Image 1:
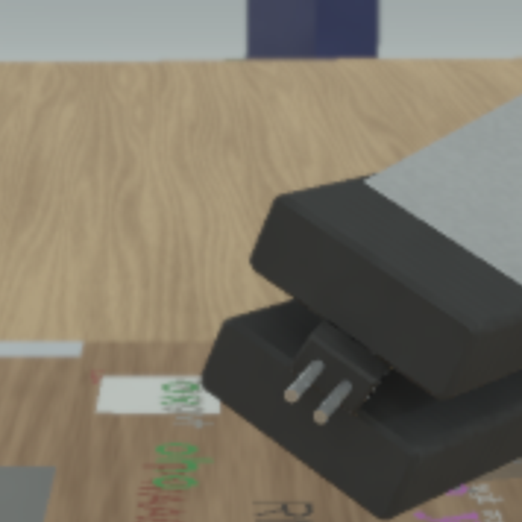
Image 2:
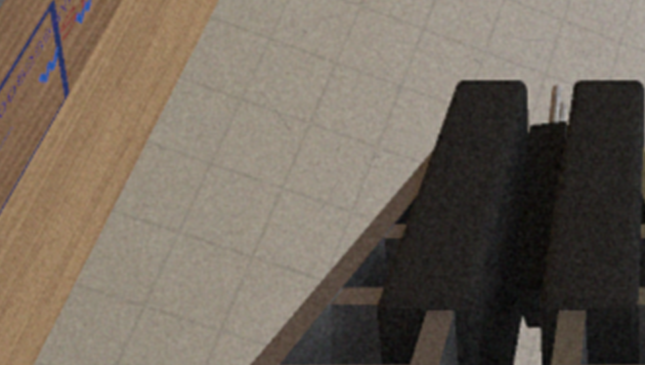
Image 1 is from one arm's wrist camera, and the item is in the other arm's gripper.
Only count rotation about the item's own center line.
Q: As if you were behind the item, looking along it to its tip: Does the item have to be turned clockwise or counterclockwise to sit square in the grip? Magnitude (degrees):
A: Clockwise, 9°
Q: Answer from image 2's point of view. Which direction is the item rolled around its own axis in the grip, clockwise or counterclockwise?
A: Counterclockwise
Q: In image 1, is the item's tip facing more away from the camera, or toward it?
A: Toward
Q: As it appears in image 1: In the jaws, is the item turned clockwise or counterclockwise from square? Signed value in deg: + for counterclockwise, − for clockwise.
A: -9
